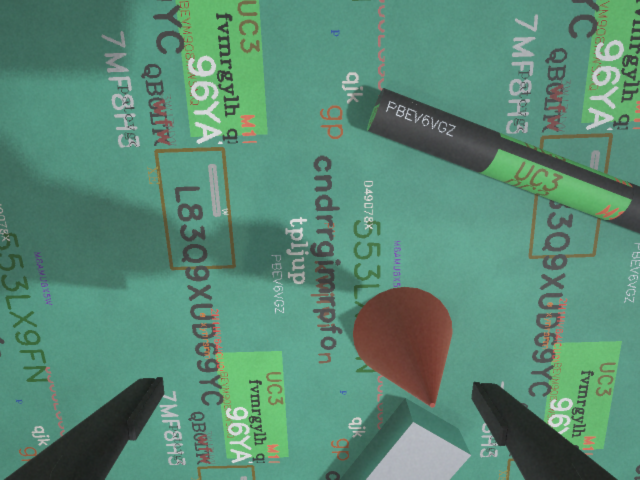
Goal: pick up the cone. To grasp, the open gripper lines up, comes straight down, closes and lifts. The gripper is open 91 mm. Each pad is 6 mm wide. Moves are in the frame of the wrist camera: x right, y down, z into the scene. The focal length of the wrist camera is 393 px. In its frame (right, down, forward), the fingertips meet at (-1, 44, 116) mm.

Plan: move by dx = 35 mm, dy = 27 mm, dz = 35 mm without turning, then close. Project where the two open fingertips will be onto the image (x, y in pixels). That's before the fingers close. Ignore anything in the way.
(292, 421) and (529, 424)

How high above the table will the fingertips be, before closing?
31 mm

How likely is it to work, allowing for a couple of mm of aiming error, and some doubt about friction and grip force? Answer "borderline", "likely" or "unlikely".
unlikely

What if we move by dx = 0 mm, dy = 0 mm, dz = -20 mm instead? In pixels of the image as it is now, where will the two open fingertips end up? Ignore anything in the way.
(131, 415) and (503, 421)
